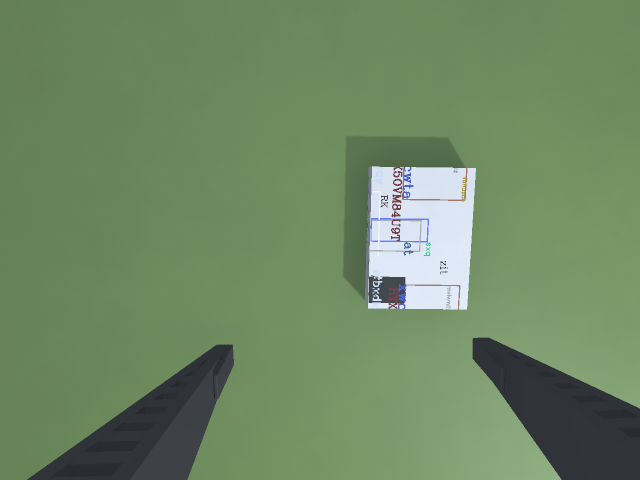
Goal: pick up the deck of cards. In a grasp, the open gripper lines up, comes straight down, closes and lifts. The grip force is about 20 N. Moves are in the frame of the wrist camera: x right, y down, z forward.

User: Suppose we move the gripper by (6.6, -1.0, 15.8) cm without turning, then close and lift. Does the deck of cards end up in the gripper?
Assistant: No

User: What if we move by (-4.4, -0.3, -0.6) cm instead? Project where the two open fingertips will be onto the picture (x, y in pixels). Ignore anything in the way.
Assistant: (91, 349) and (339, 342)

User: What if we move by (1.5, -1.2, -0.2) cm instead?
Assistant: (277, 318) and (520, 311)
